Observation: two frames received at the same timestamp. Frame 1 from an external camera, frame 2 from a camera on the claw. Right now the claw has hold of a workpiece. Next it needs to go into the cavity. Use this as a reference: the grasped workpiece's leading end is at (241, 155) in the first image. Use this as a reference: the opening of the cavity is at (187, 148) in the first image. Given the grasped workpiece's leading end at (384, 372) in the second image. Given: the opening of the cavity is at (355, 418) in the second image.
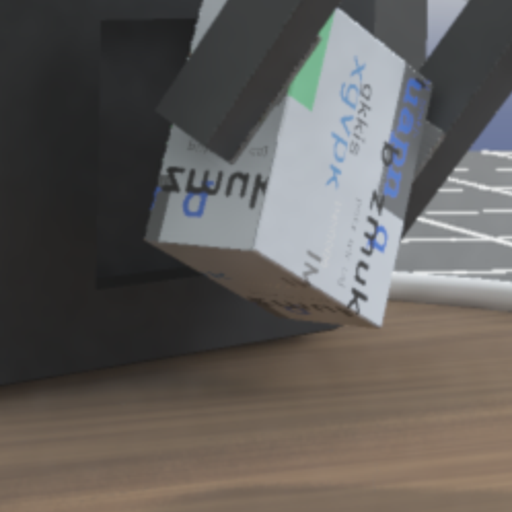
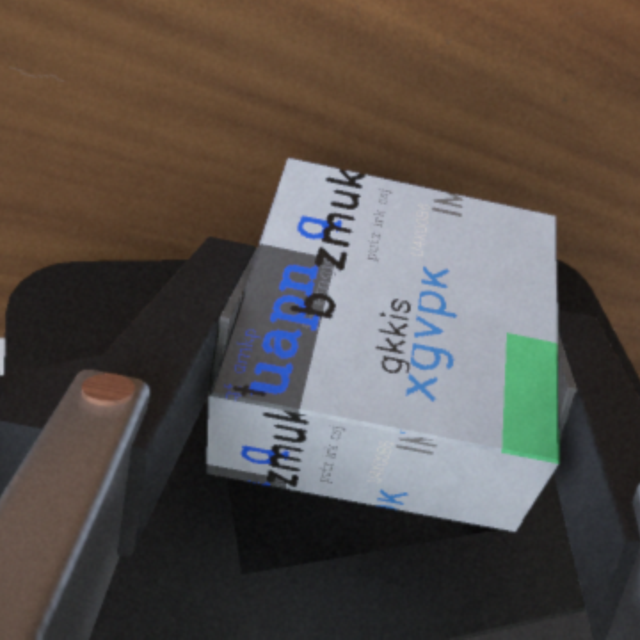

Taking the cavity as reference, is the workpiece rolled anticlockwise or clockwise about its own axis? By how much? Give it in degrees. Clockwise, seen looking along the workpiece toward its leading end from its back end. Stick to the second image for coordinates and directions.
clockwise, 23°
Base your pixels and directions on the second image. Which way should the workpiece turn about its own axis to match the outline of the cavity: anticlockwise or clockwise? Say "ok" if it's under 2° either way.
anticlockwise
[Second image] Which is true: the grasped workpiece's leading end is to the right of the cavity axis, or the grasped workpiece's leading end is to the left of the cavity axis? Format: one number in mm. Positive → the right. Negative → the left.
0.9
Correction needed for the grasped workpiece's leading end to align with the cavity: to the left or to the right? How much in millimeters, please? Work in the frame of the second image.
left, 0.9 mm
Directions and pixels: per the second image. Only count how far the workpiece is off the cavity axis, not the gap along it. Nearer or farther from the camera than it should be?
farther
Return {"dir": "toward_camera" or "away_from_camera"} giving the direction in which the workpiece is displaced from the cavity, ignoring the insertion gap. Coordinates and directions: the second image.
{"dir": "away_from_camera"}
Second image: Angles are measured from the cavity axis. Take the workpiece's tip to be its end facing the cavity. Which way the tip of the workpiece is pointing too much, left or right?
It points too much to the right.
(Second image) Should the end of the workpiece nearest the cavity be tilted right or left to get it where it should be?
left
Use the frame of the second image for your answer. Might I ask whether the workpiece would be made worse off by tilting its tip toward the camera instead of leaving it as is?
No
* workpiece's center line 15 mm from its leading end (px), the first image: (321, 160)
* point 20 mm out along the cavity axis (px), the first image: (281, 157)
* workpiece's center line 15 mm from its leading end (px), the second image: (401, 313)
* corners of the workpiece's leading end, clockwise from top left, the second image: (278, 243), (520, 294), (514, 532), (206, 474)
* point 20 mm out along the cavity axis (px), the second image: (390, 345)
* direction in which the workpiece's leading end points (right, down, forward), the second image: [-0.20, 0.69, 0.70]
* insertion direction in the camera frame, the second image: [-0.32, 0.70, 0.65]
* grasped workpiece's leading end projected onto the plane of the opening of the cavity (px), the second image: (362, 417)
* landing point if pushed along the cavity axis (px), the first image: (182, 149)
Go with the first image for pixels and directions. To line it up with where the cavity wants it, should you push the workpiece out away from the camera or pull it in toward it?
Push out
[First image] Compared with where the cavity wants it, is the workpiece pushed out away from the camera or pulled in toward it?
Pulled in
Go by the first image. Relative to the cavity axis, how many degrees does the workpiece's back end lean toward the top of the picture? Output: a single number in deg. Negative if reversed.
1
